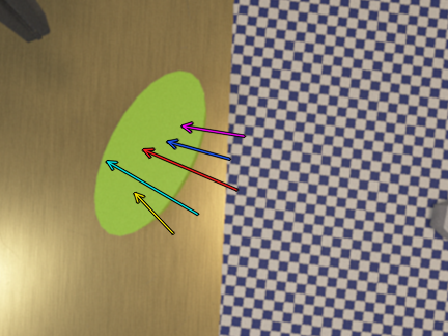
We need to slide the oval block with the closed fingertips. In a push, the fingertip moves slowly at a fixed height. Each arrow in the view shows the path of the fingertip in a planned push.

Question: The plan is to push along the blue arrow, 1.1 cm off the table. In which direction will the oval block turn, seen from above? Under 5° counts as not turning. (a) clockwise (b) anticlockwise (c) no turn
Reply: b
